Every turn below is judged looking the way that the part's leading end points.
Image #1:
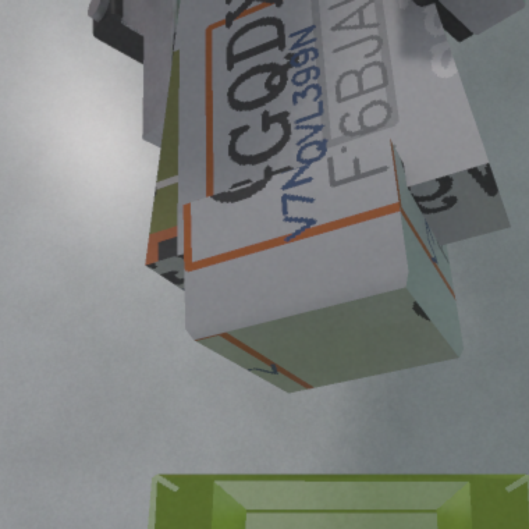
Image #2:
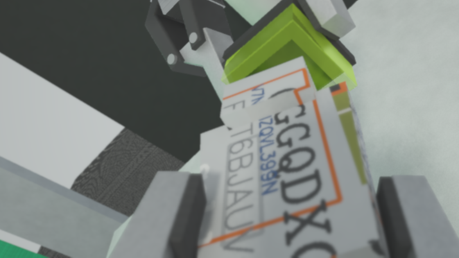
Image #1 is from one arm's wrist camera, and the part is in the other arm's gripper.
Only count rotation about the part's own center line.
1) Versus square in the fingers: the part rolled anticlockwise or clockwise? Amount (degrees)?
anticlockwise, 22°
